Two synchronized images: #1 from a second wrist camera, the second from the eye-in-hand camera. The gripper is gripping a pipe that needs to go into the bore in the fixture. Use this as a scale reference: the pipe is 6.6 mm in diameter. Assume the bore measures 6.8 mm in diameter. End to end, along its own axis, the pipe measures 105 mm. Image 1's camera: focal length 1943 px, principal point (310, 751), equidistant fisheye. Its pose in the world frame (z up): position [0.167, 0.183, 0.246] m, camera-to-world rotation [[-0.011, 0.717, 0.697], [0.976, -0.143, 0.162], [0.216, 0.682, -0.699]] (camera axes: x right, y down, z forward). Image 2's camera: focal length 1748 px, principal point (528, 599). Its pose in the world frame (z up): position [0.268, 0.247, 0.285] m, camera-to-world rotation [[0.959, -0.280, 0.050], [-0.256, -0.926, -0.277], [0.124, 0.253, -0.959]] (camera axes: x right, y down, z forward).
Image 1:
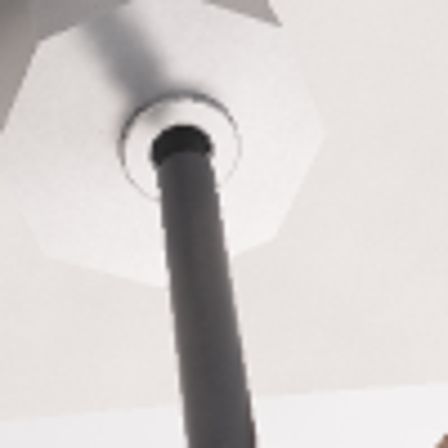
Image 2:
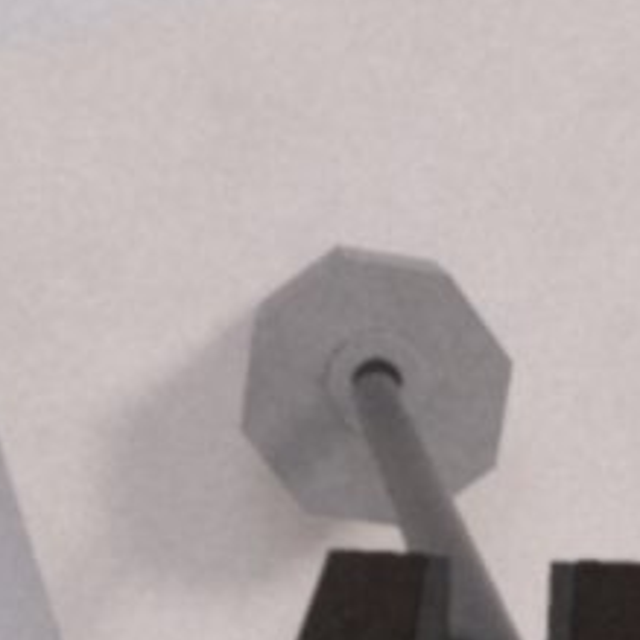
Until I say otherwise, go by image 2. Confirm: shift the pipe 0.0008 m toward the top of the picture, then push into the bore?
Not yet. Swing the pipe's tail end 3 degrees left and 5 degrees toward the top of the picture, pivoting on its leading end. Then make that move, and slide it straight in.
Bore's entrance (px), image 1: (181, 152)
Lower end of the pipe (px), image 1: (186, 176)
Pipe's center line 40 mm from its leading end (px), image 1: (212, 377)
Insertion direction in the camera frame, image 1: [-0.22, -0.68, 0.70]
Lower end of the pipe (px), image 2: (375, 396)
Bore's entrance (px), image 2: (377, 383)
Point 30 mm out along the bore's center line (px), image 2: (387, 416)
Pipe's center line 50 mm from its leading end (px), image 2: (421, 503)
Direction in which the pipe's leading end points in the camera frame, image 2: [-0.18, -0.34, 0.92]
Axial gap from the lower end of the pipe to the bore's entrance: 0.0075 m
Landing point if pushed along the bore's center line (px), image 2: (373, 389)
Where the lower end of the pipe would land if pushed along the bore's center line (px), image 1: (175, 148)
